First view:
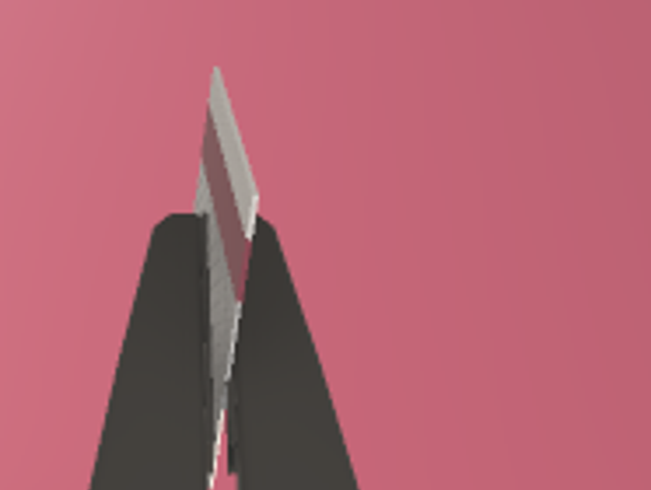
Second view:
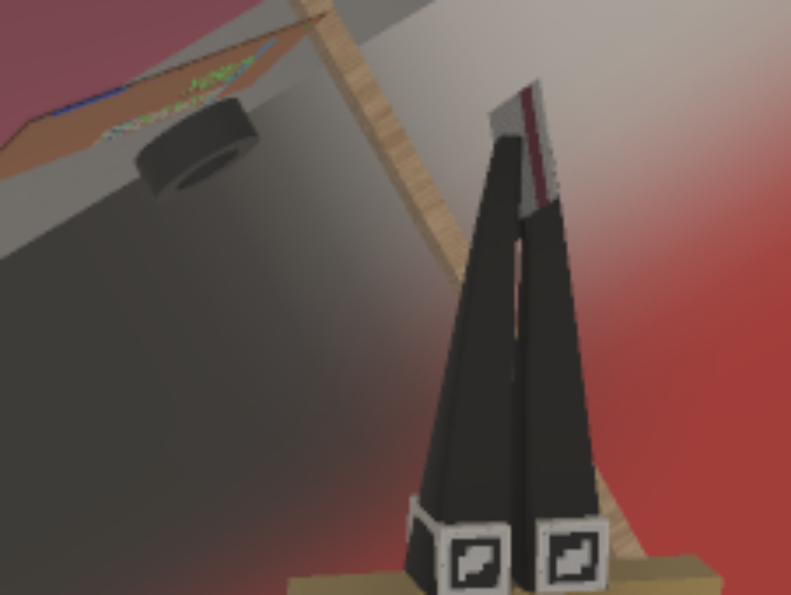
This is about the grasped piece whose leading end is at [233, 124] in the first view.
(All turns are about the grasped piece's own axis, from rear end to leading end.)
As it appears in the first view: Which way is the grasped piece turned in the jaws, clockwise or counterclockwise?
Counterclockwise
